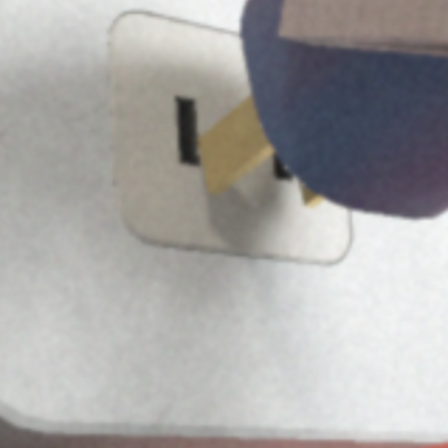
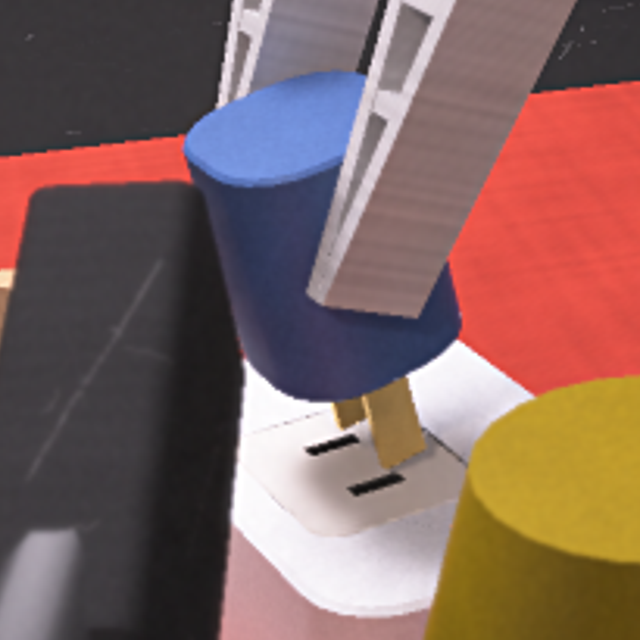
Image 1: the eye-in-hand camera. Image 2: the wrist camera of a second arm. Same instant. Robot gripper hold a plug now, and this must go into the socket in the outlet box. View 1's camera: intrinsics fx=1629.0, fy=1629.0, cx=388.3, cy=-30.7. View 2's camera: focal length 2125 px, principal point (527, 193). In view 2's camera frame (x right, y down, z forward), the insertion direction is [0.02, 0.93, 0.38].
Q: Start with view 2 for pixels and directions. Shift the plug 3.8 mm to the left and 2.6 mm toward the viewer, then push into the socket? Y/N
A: No. Tilt the plug's back end 10.1° to the right and 5.1° away from the viewer, pivoting on its tip. Then make that move, and guide it straight in.
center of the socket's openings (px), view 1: (235, 139)
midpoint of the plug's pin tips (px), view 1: (254, 175)
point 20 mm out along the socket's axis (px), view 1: (359, 79)
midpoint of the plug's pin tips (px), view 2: (381, 439)
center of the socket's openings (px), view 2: (353, 464)
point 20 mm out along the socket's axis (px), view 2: (345, 328)
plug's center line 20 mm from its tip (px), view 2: (347, 314)
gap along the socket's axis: 2.0 mm
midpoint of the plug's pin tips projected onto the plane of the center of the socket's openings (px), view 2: (382, 452)
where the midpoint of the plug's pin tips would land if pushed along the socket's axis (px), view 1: (243, 181)
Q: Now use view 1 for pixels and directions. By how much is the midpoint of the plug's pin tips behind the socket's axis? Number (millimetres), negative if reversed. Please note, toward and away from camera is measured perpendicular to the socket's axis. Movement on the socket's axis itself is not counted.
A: -1.5
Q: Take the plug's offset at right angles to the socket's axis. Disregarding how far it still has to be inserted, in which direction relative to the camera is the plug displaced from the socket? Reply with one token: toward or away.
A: toward
